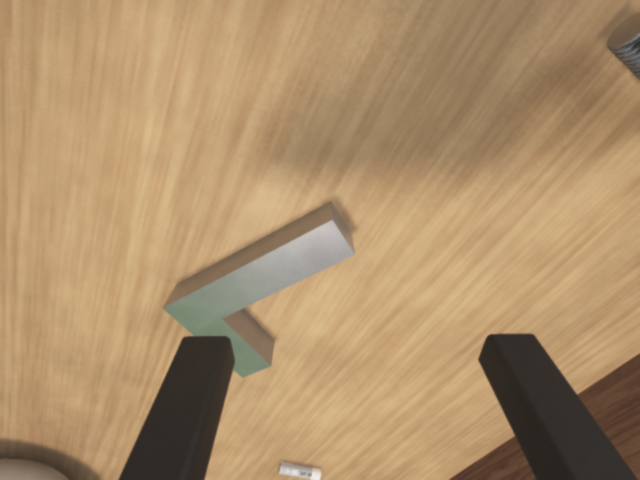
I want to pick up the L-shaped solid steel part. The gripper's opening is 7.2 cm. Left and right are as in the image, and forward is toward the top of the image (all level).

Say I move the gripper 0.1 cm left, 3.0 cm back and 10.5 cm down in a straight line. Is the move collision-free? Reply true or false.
false
